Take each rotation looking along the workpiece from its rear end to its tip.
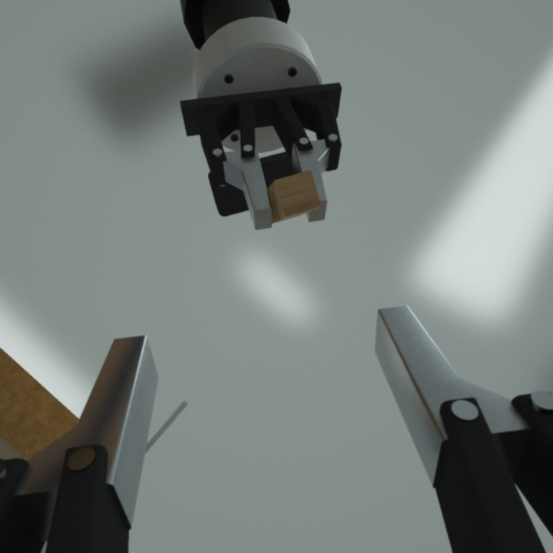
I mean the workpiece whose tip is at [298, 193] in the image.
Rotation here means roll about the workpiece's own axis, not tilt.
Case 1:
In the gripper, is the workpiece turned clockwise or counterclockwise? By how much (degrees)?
8° clockwise

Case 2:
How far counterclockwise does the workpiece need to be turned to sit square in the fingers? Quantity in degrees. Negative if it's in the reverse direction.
8
